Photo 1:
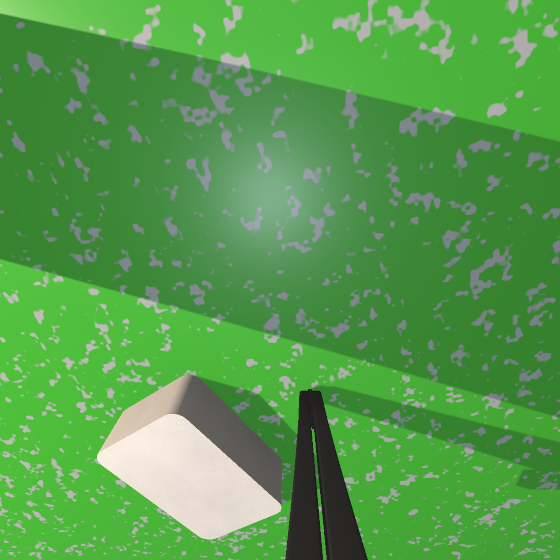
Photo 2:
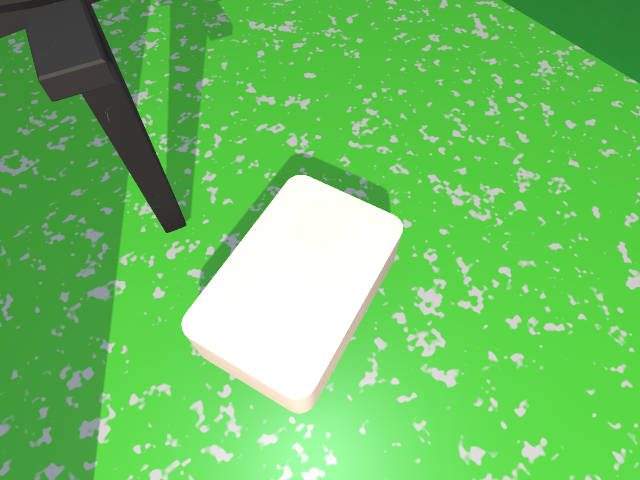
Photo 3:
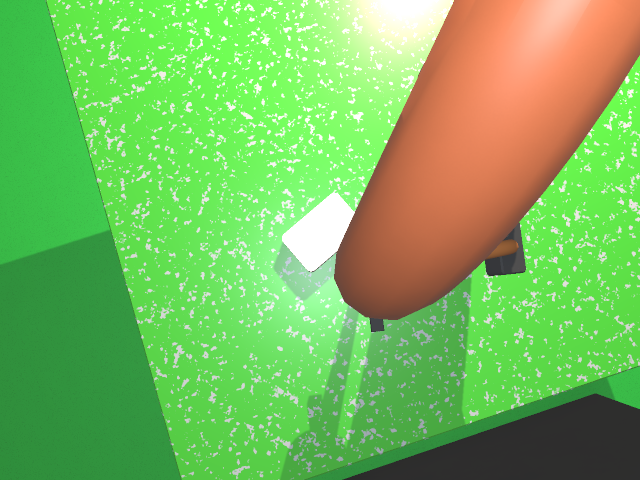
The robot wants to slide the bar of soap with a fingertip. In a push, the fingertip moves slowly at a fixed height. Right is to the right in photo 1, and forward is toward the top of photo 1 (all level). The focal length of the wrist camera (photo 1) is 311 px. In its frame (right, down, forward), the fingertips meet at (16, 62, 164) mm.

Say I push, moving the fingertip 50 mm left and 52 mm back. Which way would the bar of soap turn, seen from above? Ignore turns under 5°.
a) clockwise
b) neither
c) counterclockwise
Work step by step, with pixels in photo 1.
The push goes from (309, 396) to (222, 461).
In photo 1, it goes mostly left.
The center of mass is at (199, 461). Projected to the push's height, it's at (202, 448).
The push's line passes below the center of mass.
Pushing left, below the center of mass, turns it clockwise.
Answer: a
